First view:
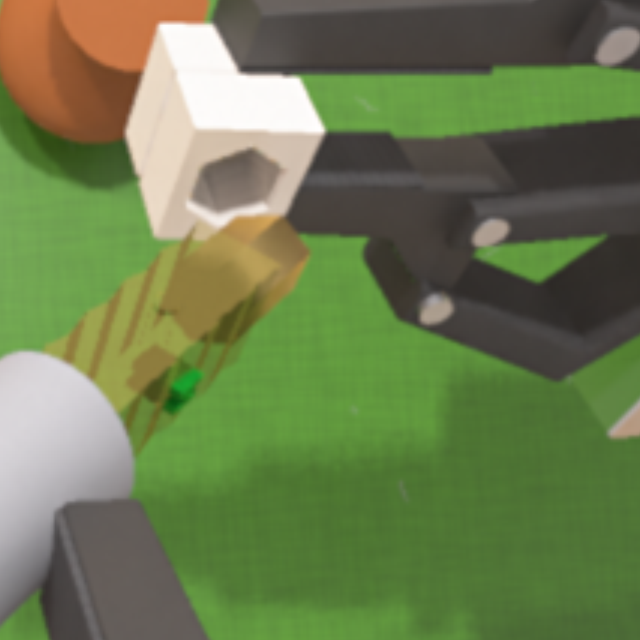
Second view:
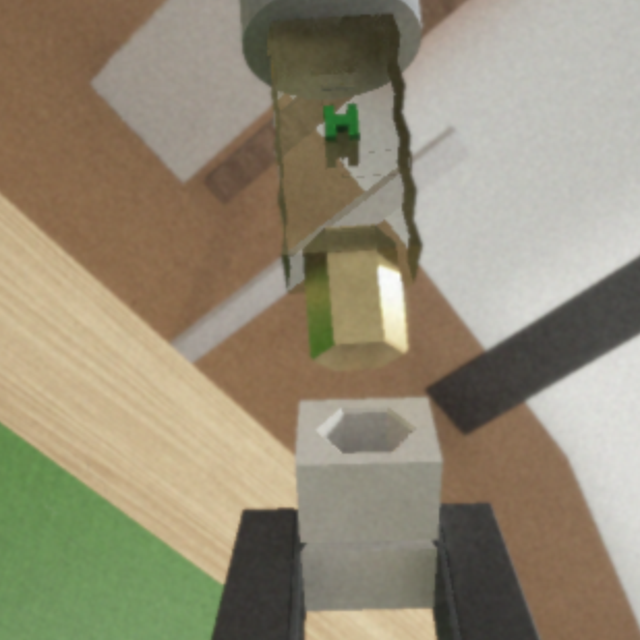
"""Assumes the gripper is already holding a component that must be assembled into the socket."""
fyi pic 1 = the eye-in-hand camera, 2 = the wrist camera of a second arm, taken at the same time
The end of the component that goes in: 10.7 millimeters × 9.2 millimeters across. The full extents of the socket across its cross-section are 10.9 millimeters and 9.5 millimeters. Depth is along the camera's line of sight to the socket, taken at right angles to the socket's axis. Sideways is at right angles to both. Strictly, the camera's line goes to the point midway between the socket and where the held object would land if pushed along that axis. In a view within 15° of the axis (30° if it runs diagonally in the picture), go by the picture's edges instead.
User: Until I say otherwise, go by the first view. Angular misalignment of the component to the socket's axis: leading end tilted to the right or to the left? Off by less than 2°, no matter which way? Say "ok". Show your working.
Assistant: Leading end at [267, 249]
30 mm back along its center line: [109, 389]
If it were straight, that would be at [345, 454]
The difference has a component of 196.8 px to the left
At about 10.73 px/mm, that's 196.8 / 10.73 = 18.3 mm
Its rear end leans asin(18.3 / 30) = 38° that way, so its leading end points to the right
=> Right
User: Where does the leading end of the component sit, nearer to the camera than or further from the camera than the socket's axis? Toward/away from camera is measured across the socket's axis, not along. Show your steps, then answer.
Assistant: The first view: leading end at [267, 249], socket at [235, 187]
The second view: leading end at [358, 356], socket at [366, 429]
Let g be the gap along the axis, d the offset away from the first view's camera, and s the offset to the right in the first view
s ≈ 0.9 mm
In the first view it looks 7.9 mm out along the axis: 0.66 g + 0.75 d = 7.9
In the second view it looks 7.9 mm out along the axis: 0.86 g - 0.3 d - 0.42 s = 7.9
Solving: g = 10.2 mm, d = 1.6 mm
=> Further
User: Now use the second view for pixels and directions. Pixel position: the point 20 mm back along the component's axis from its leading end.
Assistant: [344, 191]
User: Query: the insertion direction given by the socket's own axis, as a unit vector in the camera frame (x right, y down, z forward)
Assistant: [0.02, 0.84, 0.54]
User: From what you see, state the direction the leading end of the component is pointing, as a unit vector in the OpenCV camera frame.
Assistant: [0.08, 0.98, -0.20]
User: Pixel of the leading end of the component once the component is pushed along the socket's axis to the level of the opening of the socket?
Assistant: [359, 436]
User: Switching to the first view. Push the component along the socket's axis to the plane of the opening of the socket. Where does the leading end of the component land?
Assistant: [246, 193]
